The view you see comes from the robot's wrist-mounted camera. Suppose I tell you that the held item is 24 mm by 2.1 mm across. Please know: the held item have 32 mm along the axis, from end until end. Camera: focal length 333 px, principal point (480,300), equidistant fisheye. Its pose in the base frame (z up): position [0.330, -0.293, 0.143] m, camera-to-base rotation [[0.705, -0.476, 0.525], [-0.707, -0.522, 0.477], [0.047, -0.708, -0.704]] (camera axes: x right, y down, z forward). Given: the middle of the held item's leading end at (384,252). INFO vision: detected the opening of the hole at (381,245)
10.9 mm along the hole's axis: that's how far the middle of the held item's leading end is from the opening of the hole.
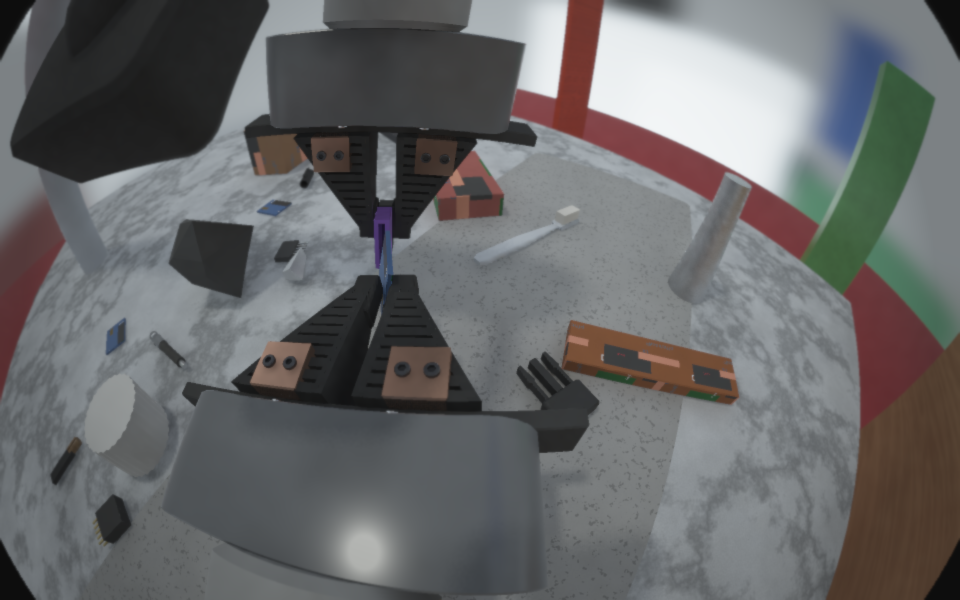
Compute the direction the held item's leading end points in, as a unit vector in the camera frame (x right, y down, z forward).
[-0.25, -0.68, 0.69]

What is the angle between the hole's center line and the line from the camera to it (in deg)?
34.2

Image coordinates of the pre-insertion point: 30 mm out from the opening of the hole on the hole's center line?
(374,283)

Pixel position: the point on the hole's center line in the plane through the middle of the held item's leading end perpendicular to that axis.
(379,258)

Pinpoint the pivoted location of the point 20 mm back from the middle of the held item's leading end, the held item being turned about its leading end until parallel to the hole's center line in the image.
(379,278)

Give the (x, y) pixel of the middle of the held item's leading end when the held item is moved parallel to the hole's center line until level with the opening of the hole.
(386,239)

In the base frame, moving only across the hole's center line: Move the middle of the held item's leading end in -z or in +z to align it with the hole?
-z

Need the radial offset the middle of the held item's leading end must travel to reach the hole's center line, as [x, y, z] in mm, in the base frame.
[-2.2, 1.6, -3.4]

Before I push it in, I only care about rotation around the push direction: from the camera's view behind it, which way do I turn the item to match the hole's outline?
Counterclockwise

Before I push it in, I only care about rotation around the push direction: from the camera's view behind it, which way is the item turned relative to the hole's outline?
Clockwise

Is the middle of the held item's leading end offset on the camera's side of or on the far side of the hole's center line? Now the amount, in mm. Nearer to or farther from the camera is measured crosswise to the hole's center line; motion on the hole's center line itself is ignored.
4 mm to the camera's side

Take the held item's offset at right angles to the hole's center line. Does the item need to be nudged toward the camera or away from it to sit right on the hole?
Away from it

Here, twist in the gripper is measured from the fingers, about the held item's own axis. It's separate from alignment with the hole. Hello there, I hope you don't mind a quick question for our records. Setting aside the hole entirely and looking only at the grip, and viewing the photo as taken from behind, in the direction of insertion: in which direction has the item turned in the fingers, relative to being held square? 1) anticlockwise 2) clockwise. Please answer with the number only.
2

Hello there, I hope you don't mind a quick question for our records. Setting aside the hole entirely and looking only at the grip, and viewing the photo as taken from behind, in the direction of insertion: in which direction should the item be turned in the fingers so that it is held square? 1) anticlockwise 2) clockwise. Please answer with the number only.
1

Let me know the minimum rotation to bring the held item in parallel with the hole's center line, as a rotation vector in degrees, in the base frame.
[-1, 0, -8]
